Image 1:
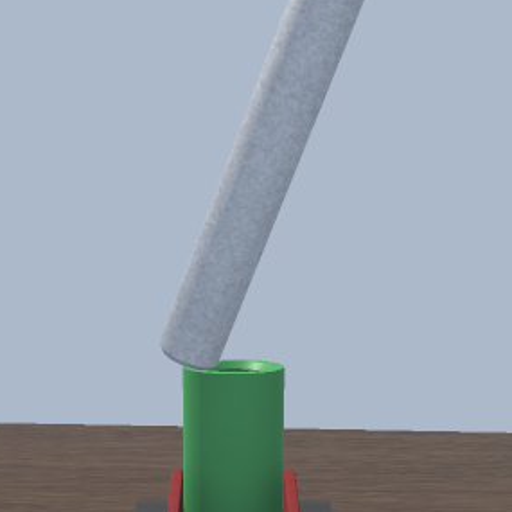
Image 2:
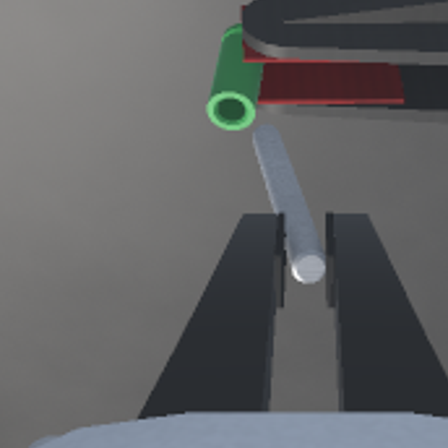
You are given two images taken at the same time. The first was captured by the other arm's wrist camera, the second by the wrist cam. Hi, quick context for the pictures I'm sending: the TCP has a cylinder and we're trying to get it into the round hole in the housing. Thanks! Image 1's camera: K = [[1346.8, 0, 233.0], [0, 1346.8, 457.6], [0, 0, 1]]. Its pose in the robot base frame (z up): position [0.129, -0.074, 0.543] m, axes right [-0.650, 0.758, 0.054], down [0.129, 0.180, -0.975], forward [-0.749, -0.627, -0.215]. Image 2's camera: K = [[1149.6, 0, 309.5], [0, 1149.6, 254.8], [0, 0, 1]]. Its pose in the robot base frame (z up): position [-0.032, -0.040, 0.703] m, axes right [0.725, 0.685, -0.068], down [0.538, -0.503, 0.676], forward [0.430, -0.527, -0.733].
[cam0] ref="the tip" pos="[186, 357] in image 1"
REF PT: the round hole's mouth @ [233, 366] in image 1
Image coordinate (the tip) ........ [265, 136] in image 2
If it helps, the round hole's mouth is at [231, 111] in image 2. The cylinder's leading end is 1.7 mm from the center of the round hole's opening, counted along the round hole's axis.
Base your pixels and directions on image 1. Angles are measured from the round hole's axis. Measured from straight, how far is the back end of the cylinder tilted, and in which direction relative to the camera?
13°, toward the camera
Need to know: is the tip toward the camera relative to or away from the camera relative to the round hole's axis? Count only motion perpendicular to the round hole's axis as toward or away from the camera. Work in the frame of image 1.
Toward
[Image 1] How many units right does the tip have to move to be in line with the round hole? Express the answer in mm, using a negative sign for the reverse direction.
+4.1
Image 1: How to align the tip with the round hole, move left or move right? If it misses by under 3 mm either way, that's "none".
Right
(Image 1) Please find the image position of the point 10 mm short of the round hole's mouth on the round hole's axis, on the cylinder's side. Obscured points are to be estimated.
[233, 255]
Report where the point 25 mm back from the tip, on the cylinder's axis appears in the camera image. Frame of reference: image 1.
[296, 77]
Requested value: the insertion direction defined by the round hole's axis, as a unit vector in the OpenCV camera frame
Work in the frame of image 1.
[0.00, 0.98, 0.21]
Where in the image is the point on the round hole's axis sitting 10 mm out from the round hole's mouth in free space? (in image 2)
[224, 145]
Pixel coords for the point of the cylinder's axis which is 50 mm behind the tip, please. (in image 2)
[302, 243]
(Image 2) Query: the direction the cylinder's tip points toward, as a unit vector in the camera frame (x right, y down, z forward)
[-0.15, -0.42, 0.90]
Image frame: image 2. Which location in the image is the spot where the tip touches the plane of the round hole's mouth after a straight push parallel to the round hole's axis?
[266, 130]
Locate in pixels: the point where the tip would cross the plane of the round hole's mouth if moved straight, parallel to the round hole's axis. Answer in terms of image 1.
[186, 377]
